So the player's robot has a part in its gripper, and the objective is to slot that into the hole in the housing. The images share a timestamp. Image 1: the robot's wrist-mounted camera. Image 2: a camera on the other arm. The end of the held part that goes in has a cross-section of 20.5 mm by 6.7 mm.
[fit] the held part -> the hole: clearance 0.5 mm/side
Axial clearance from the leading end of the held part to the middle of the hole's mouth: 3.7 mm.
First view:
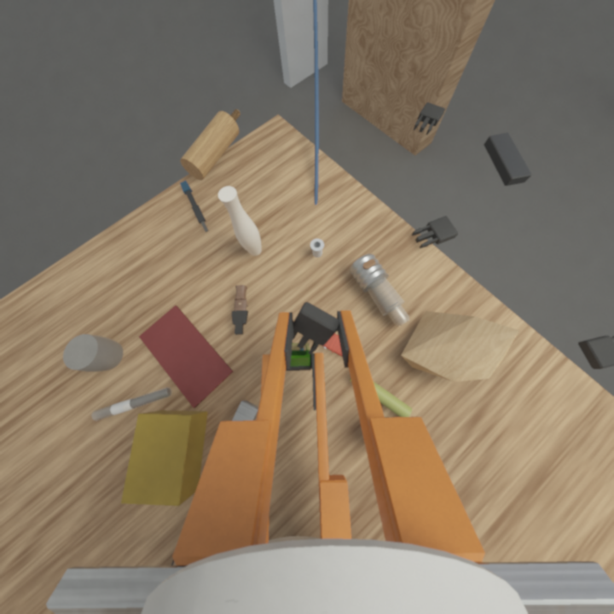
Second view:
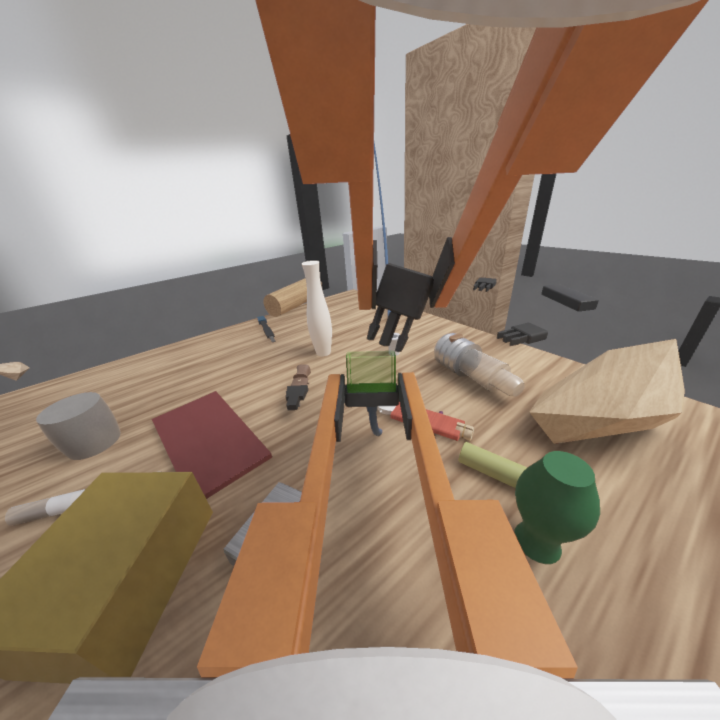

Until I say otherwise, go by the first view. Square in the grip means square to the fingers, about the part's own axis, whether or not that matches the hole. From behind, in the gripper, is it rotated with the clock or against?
with

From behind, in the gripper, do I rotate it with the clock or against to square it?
against

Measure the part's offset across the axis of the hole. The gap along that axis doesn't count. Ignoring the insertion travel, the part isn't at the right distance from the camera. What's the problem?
It's too far from the camera.

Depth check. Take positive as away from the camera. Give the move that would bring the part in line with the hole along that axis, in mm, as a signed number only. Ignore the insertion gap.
-1.6

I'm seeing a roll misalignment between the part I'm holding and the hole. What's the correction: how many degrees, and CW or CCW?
24.9° CCW

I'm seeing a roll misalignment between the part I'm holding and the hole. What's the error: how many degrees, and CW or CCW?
24.9° CW

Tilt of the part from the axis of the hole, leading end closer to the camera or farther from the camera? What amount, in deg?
Closer, 0.4 degrees

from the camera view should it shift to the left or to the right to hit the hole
to the left

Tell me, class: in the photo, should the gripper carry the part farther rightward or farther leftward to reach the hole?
It should carry it farther leftward.

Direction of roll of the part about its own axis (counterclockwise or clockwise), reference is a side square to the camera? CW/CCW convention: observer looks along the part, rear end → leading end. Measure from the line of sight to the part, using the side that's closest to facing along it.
Counterclockwise
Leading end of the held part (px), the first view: (301, 344)
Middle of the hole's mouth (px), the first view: (291, 350)
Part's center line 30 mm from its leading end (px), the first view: (315, 323)
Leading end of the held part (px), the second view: (383, 345)
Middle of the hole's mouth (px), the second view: (370, 354)
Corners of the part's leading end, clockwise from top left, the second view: (365, 339), (370, 338), (401, 351), (398, 352)
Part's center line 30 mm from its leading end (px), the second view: (404, 288)
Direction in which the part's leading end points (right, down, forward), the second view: [-0.32, 0.92, 0.23]
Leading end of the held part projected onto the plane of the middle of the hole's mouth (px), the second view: (383, 352)
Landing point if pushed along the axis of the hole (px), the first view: (301, 346)

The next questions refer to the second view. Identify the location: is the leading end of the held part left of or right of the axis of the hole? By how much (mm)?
Right, 6.9 mm

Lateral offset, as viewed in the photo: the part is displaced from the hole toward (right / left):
Right
